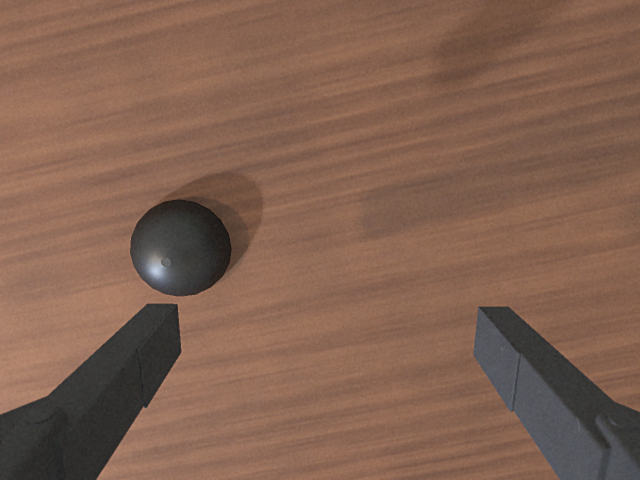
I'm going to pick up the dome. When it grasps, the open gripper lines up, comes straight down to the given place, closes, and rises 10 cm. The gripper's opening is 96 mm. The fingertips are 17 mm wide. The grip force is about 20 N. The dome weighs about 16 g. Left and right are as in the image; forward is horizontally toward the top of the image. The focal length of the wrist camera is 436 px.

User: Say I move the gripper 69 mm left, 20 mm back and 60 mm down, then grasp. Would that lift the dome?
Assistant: No.

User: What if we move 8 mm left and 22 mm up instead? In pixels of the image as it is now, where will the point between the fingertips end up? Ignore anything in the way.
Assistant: (297, 366)
